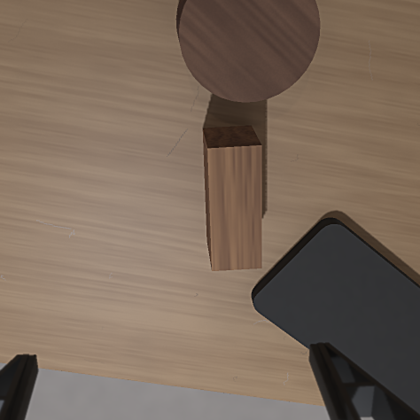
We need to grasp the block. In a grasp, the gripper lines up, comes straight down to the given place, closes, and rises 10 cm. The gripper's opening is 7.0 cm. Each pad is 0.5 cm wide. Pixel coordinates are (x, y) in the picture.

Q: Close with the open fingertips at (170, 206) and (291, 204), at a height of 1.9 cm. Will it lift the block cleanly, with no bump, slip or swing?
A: Yes.
